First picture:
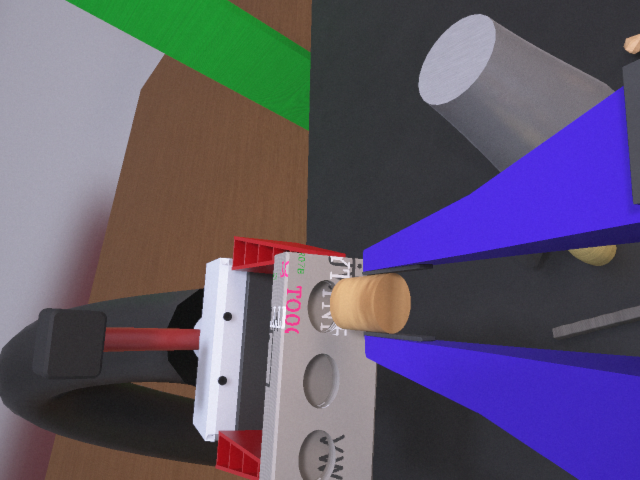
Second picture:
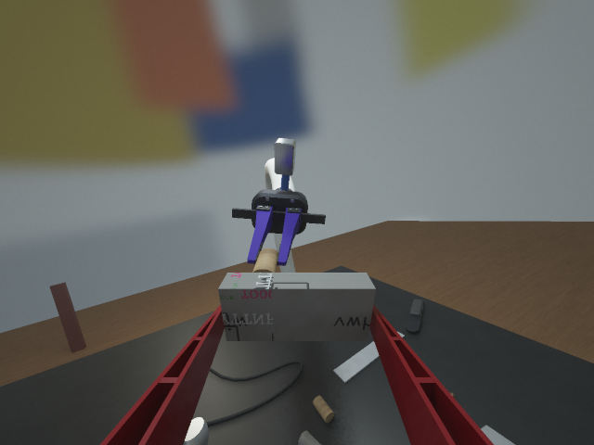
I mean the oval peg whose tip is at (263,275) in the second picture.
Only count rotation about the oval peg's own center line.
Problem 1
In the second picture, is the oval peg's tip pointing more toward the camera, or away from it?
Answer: toward
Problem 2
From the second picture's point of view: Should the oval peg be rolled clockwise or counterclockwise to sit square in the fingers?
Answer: clockwise
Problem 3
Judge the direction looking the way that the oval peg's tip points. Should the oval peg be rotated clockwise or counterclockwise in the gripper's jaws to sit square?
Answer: counterclockwise
